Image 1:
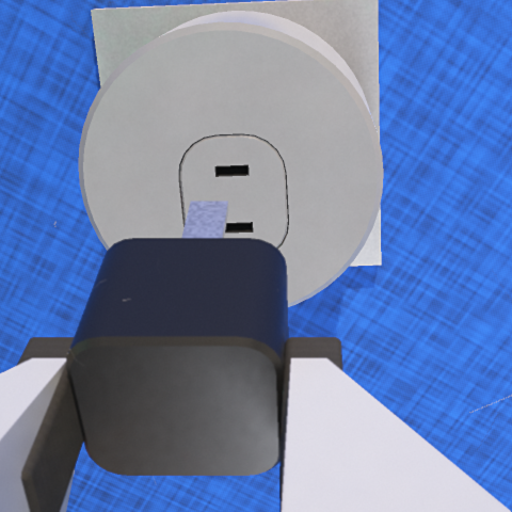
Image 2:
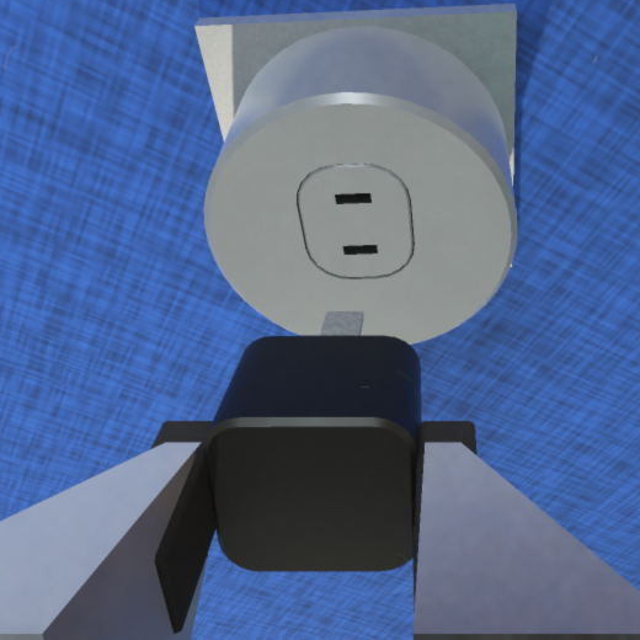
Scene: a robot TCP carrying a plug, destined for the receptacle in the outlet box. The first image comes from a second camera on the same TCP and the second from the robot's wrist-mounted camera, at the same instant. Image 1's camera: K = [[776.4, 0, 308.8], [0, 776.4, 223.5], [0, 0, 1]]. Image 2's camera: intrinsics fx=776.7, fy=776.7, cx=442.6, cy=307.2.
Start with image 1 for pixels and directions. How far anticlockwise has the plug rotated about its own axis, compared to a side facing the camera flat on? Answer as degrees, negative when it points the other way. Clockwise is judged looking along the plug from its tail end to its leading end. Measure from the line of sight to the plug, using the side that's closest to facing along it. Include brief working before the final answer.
Across its leading end, its midline runs from [194, 234] to [230, 234]
Square to the camera, that would run from [194, 231] to [230, 237]
So it's rolled about 13° anticlockwise
Answer: 13

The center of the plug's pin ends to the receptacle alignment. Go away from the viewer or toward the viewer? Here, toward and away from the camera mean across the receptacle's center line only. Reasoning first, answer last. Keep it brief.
Image 1: leading end at [212, 234], receptacle at [234, 199]
Image 2: leading end at [347, 346], receptacle at [356, 224]
Let g be the gap along the axis, d the offset away from image 1's camera, and s the offset to the right in image 1
s ≈ -1.7 mm
In image 1 it looks 6.9 mm out along the axis: 0.32 g + 0.95 d + 0.02 s = 6.9
In image 2 it looks 21.4 mm out along the axis: 0.58 g - 0.8 d - 0.14 s = 21.4
Solving: g = 31.8 mm, d = -3.4 mm
Answer: Away

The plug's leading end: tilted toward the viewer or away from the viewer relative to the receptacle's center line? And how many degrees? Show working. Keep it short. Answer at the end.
If it were straight, the plug would be seen about 21° from end-on
It's seen about 35° from end-on
Its tail end leans 35 - 21 = 14° away from the viewer, so its leading end points toward the viewer
Answer: Toward, 14°

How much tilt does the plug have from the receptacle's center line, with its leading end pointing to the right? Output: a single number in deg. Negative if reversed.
-5

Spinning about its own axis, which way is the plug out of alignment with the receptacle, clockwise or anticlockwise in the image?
It's out clockwise.

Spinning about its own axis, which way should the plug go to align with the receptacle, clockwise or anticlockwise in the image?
It should go anticlockwise.
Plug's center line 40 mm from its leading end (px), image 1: [180, 409]
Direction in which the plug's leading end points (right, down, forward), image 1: [0.00, -0.56, 0.83]
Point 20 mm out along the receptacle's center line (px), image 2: [348, 287]
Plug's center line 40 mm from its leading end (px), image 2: [314, 498]
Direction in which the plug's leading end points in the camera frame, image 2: [0.00, -0.45, 0.89]
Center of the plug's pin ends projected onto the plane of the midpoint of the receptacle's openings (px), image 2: [360, 239]
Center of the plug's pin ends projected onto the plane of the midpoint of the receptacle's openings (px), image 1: [231, 182]

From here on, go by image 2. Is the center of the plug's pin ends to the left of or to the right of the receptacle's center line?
Right

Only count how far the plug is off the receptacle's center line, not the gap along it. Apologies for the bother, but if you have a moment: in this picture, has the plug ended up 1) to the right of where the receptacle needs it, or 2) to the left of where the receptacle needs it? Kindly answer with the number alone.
1
